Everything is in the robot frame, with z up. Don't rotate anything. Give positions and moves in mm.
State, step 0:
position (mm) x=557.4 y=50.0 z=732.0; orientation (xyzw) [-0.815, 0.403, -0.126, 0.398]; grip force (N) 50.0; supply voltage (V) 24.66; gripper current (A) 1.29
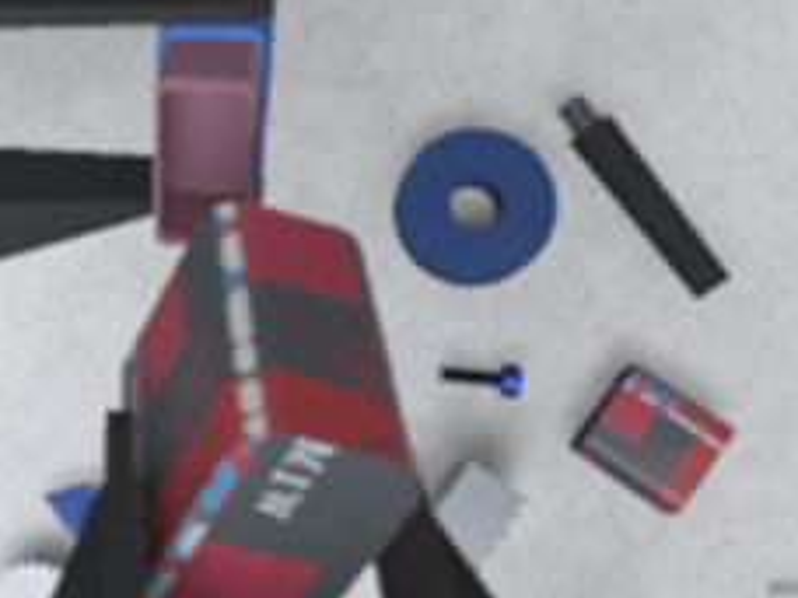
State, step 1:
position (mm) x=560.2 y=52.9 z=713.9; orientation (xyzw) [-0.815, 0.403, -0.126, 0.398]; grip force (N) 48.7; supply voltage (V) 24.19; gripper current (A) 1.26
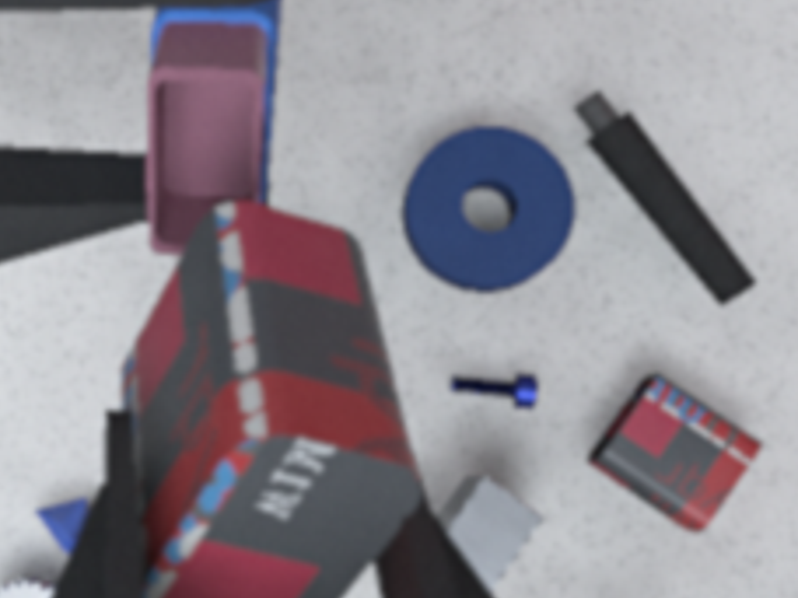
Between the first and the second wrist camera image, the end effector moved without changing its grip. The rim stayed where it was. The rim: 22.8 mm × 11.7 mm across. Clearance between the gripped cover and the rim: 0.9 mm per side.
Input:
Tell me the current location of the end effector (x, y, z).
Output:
x=560.2 y=52.9 z=713.9
